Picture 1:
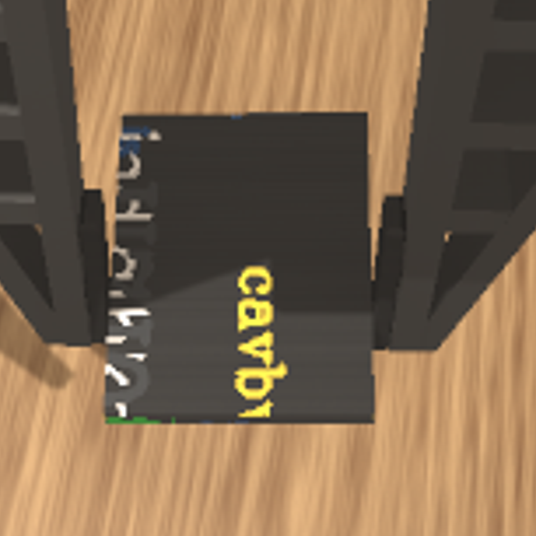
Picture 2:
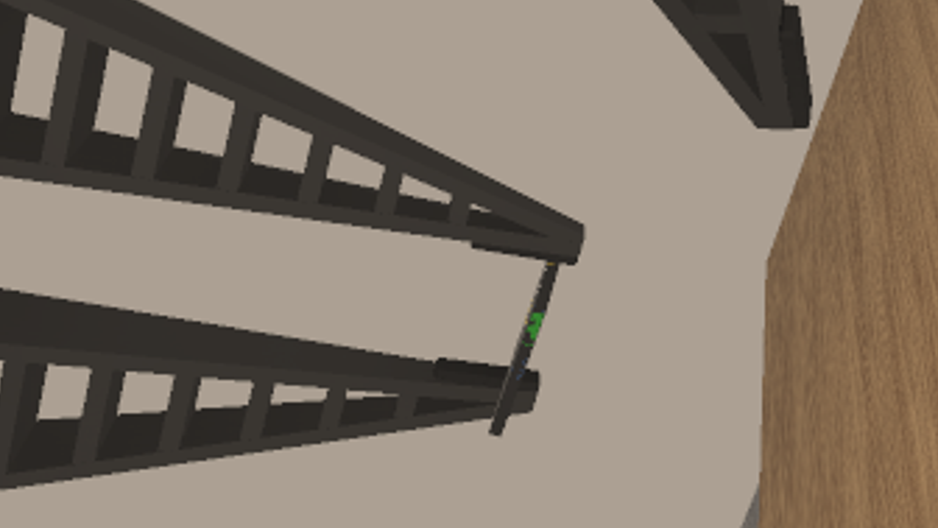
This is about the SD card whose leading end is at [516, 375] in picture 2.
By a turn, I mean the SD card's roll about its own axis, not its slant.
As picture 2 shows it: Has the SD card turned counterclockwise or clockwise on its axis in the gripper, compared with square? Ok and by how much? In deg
3° clockwise
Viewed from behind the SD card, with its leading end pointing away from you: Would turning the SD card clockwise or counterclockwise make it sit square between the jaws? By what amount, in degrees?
3° clockwise
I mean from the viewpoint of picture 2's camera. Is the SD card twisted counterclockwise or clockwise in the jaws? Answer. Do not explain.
Clockwise
